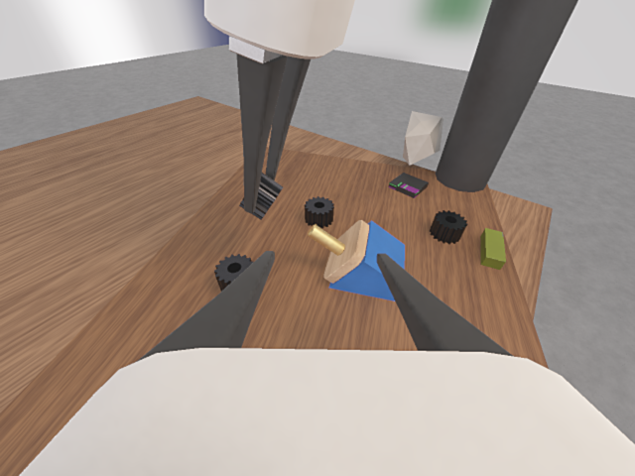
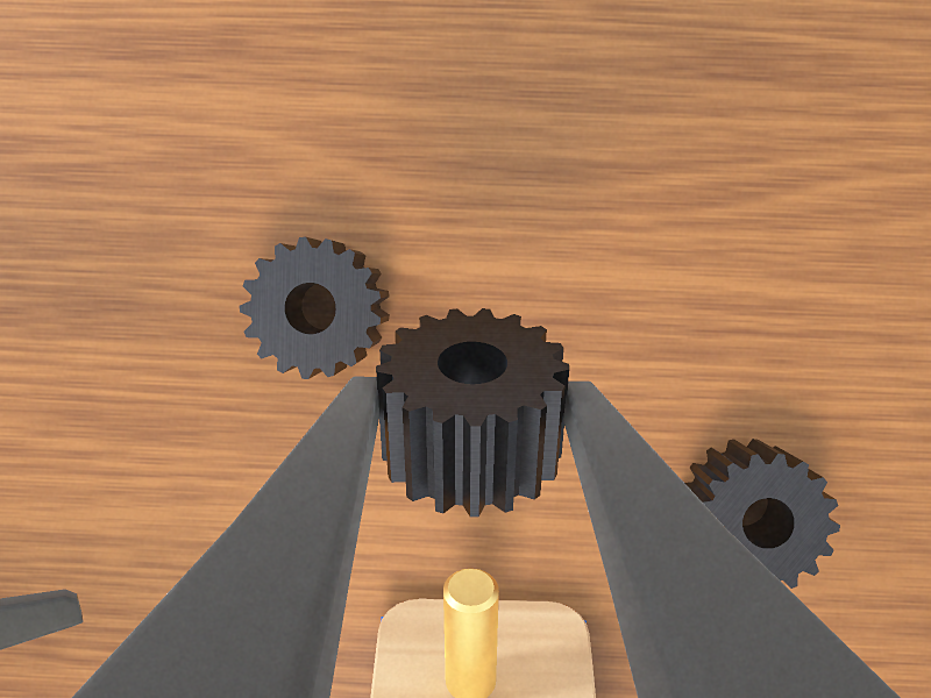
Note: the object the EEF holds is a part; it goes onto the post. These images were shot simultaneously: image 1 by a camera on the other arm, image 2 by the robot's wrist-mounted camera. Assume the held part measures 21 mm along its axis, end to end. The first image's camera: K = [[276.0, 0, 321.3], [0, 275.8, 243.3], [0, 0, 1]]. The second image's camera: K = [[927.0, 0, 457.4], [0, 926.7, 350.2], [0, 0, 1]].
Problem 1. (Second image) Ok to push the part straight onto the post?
Yes. It's lined up and straight, so guide it straight on.
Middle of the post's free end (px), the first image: [310, 229]
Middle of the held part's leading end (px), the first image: [272, 203]
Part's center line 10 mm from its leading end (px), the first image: [262, 196]
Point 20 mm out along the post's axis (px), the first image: [291, 217]
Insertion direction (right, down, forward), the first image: [0.81, 0.54, 0.25]
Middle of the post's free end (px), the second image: [471, 587]
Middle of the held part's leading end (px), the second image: [471, 450]
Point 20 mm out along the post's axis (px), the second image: [471, 523]
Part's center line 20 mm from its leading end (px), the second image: [472, 367]
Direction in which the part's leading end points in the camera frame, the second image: [0.00, 0.80, 0.60]
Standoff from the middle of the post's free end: 40.3 mm
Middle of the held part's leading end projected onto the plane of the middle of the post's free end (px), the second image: [471, 587]
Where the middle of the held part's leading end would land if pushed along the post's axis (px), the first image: [310, 229]
